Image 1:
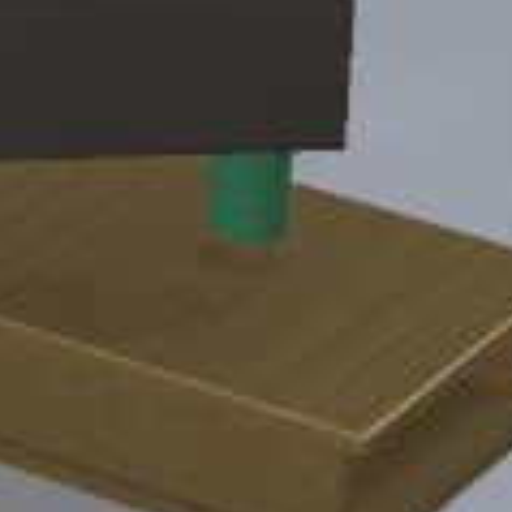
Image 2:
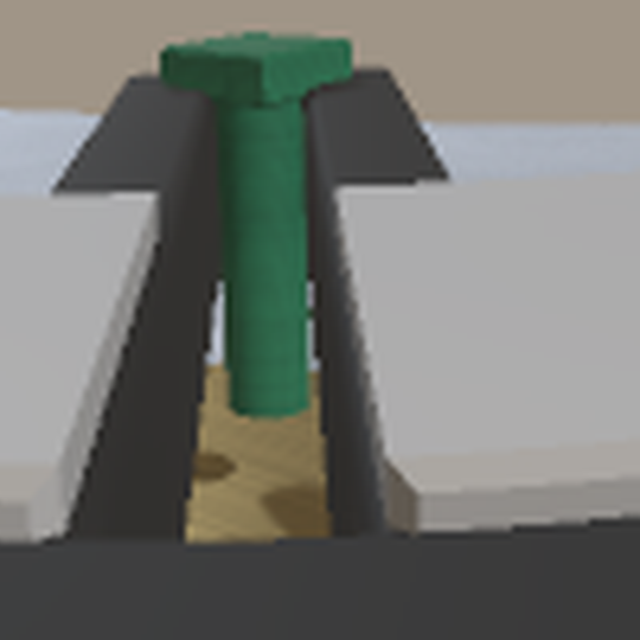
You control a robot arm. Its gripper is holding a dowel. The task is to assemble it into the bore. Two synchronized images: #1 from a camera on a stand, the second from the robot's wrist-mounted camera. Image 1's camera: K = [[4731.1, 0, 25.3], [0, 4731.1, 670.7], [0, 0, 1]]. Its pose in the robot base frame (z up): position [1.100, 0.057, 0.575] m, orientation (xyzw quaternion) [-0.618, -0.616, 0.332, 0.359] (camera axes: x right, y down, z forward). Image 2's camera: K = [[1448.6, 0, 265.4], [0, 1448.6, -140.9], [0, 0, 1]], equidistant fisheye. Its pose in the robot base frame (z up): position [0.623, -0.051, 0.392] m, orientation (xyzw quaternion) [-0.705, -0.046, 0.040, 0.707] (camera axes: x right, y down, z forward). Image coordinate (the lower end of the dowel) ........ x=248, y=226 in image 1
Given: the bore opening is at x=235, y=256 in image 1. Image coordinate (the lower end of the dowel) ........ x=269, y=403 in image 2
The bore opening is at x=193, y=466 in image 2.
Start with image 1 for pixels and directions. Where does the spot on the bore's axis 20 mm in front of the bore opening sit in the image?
x=244, y=102
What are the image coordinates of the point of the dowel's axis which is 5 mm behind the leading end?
x=250, y=186
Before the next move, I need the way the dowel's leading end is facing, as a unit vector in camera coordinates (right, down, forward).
[-0.03, 0.87, 0.48]
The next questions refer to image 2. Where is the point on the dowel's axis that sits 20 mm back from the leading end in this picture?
x=263, y=231
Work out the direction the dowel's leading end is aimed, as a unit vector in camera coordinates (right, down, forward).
[0.03, 1.00, 0.00]
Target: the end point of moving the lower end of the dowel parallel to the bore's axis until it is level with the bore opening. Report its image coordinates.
x=268, y=469
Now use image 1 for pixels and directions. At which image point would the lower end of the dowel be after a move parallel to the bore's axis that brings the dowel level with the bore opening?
x=244, y=289
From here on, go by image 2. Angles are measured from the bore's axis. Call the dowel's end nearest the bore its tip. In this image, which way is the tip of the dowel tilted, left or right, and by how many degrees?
Right, 3 degrees
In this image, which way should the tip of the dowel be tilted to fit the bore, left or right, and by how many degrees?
Left, 3 degrees
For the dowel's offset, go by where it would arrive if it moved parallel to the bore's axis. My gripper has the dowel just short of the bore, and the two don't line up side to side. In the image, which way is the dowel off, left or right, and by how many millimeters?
Right, 8.4 mm
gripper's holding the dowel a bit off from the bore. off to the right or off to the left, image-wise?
to the right
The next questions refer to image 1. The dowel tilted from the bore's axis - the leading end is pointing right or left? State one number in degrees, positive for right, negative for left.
0
